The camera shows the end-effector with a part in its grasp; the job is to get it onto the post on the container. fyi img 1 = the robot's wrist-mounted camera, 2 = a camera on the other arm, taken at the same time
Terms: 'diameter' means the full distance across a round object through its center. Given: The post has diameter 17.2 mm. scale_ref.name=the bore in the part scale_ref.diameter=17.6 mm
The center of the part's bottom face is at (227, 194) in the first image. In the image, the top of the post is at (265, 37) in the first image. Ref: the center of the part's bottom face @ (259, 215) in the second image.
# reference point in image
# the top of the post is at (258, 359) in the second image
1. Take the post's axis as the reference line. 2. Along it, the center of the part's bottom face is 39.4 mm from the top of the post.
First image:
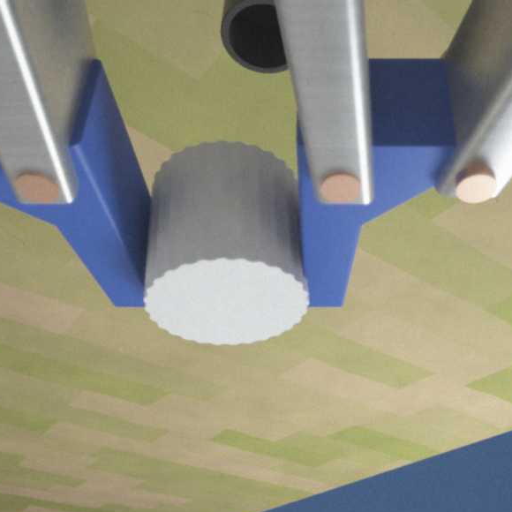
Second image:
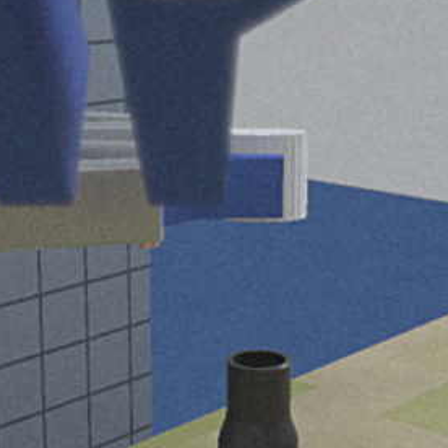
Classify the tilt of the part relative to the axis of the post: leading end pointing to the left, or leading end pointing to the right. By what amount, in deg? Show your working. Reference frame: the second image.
Leading end at (259, 215)
20 mm back along its center line: (260, 136)
If it were straight, that would be at (260, 137)
The difference has a component of 0.1 px to the left
At about 4.0 px/mm, that's 0.1 / 4.0 = 0.0 mm
Its rear end leans asin(0.0 / 20) = 0° that way
Final answer: 0°
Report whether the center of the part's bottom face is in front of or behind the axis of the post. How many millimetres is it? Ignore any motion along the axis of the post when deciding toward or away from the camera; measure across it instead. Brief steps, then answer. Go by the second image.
The second image: leading end at (259, 215), post at (258, 359)
The first image: leading end at (227, 194), post at (265, 37)
Let g be the gap along the axis, d the offset away from the second image's camera, and s the offset to the right in the second image
s ≈ 0.0 mm
In the second image it looks 36.0 mm out along the axis: 0.95 g + 0.32 d = 36.0
In the first image it looks -4.2 mm across the axis (right is positive): 0.99 d + 0.15 s = -4.2
Solving: g = 39.3 mm, d = -4.2 mm
Final answer: In front, 4.2 mm
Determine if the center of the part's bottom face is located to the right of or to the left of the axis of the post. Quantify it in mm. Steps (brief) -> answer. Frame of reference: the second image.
Leading end at (259, 215), post at (258, 359)
Gap along the axis ≈ 39.4 mm
Pushed straight on, it lands at (258, 364)
Its miss has a component of 0.1 px to the right
Scale that way ≈ 3.83 px/mm
Offset = 0.1 / 3.83 = 0.0 mm
Final answer: 0.0 mm
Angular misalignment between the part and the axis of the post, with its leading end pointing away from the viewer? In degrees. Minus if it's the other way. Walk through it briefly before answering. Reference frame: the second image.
If it were straight, the part would be seen about 77° from end-on
It's seen about 82° from end-on
Its rear end leans 82 - 77 = 5° away from the viewer, so its leading end points toward the viewer
Final answer: -5
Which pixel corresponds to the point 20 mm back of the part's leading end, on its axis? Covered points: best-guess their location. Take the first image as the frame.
(228, 299)
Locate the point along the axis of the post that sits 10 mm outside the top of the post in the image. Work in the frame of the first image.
(262, 72)
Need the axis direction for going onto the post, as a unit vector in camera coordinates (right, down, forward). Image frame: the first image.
[0.00, -0.86, 0.51]
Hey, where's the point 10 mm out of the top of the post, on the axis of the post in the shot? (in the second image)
(259, 322)
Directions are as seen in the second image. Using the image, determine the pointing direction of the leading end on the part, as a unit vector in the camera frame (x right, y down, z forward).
[-0.01, 0.99, 0.14]
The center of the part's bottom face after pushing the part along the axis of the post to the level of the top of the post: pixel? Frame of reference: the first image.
(243, 38)
